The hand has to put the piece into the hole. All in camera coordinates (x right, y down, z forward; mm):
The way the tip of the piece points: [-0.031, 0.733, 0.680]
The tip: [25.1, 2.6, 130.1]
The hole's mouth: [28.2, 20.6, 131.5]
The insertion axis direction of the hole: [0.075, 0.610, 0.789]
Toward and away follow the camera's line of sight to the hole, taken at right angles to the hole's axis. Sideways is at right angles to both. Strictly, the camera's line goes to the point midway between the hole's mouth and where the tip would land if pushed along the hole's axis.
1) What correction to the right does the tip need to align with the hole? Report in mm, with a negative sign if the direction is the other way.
5.5

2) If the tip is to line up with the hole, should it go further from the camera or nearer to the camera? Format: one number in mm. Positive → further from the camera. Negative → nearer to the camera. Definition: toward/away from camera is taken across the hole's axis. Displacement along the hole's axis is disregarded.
-12.4

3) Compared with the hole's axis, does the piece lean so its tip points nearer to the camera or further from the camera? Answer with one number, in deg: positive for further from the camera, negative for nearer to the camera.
-11

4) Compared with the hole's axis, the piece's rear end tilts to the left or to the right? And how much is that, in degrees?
Right, 4°
